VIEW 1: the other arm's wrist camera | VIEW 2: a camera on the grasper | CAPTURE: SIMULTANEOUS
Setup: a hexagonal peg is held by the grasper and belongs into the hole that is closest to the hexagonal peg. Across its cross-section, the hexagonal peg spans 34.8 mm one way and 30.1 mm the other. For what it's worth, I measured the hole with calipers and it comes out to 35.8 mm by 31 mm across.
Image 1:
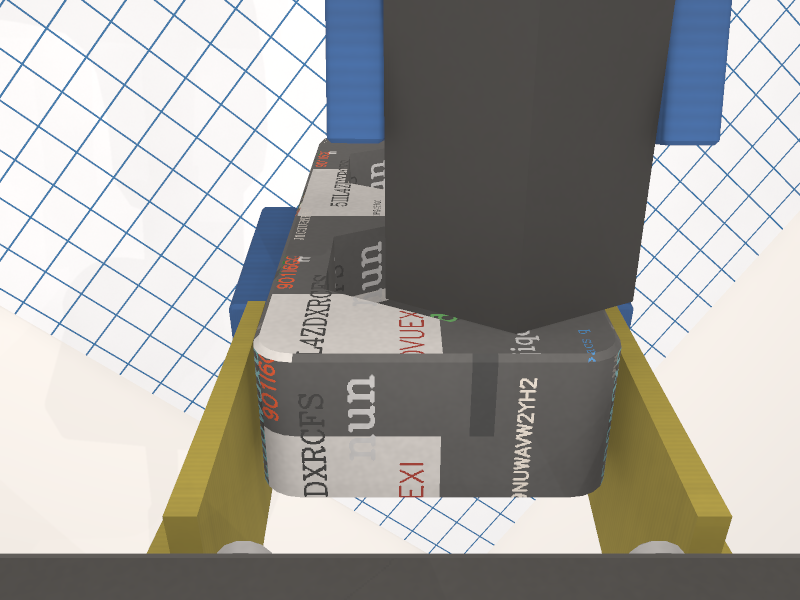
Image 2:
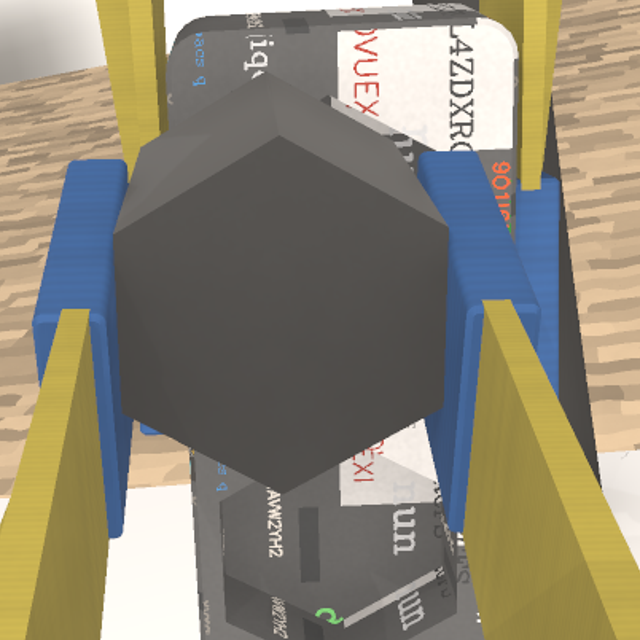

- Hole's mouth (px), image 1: [443, 260]
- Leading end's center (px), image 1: [502, 271]
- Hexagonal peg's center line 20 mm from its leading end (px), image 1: [511, 120]
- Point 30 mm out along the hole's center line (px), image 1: [448, 30]
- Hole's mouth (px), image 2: [331, 240]
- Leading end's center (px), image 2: [267, 214]
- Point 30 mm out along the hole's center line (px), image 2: [355, 320]
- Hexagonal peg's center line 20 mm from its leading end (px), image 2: [273, 261]
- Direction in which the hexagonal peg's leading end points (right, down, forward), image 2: [0.02, -0.30, 0.95]
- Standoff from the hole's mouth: 0 mm
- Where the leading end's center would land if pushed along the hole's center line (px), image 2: [267, 214]
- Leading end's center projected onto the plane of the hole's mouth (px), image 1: [502, 272]
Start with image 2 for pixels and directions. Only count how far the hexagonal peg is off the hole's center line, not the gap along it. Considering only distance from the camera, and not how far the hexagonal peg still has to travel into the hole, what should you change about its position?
Move it farther from the camera
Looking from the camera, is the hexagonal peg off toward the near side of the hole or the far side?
Near side
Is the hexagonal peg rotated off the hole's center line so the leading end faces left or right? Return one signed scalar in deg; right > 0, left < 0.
0
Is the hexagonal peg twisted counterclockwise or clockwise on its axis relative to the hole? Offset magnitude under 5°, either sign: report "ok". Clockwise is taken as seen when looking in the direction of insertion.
ok
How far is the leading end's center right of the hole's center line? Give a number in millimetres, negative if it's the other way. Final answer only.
-7
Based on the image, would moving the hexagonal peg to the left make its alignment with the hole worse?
Yes
